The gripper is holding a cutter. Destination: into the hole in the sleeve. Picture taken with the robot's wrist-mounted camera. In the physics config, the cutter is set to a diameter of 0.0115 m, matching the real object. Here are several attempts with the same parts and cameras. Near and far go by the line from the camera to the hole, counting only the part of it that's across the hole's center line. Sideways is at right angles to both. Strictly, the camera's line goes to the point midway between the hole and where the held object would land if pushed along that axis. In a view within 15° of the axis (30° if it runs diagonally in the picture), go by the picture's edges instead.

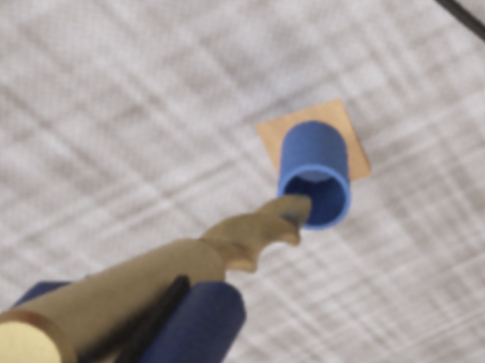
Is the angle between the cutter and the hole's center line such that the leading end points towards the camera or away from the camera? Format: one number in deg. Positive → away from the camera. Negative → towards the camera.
16
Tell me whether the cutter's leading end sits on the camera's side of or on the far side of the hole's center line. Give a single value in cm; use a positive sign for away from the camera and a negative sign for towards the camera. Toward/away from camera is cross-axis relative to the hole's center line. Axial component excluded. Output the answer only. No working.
0.25
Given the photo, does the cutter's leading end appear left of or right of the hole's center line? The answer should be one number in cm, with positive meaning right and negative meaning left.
-0.41

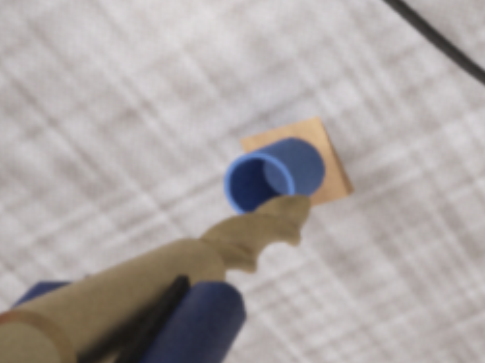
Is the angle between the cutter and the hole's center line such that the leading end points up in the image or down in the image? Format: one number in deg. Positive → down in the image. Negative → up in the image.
3
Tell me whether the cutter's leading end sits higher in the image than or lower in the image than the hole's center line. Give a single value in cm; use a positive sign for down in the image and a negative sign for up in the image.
0.48
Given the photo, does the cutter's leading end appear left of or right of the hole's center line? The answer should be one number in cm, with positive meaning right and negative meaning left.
1.16

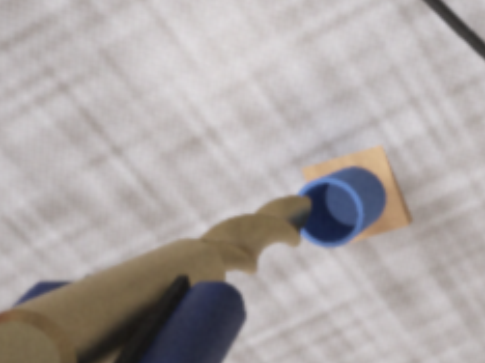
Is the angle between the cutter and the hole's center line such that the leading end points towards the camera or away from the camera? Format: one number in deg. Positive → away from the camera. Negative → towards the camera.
0
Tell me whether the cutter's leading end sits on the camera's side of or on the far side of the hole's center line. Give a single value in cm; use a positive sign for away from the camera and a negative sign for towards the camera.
0.47
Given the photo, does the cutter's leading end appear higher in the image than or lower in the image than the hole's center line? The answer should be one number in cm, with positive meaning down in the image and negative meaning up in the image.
-0.26

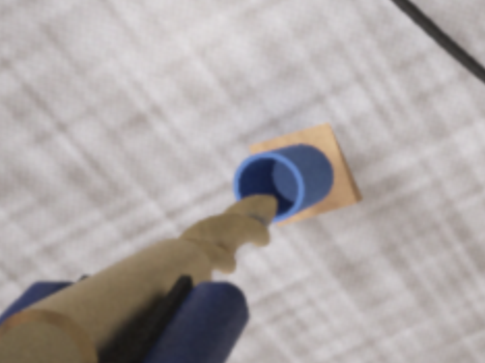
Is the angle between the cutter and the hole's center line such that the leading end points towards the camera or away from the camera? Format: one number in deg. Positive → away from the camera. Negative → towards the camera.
5
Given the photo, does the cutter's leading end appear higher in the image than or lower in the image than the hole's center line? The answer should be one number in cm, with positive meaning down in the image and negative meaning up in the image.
0.57

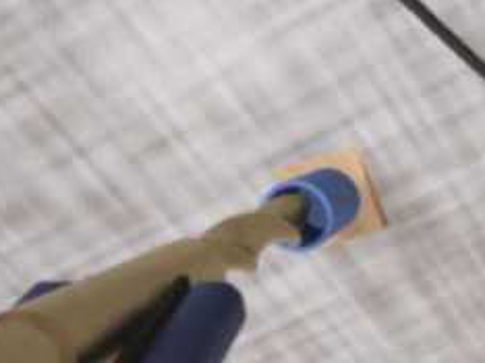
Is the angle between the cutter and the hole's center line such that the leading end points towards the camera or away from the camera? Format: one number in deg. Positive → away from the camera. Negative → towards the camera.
0
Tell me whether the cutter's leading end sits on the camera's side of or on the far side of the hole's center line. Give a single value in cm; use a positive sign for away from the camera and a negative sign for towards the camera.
0.00
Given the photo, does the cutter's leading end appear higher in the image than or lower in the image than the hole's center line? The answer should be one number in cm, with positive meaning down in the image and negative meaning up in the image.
0.00

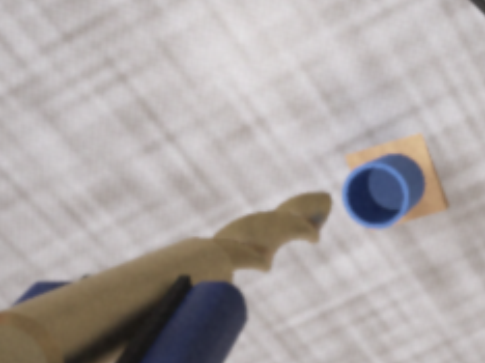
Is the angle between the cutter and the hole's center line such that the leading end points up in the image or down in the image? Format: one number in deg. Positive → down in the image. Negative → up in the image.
-1
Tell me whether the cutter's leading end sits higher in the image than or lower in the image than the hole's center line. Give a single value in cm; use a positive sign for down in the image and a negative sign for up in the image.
0.15
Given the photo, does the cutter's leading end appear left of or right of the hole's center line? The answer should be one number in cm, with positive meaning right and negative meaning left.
-0.92

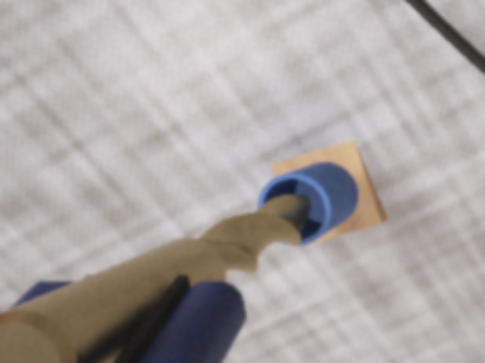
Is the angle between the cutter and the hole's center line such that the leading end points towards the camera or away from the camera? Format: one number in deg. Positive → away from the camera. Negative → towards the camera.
0
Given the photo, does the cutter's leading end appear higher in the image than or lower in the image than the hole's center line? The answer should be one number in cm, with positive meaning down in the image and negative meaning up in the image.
0.16
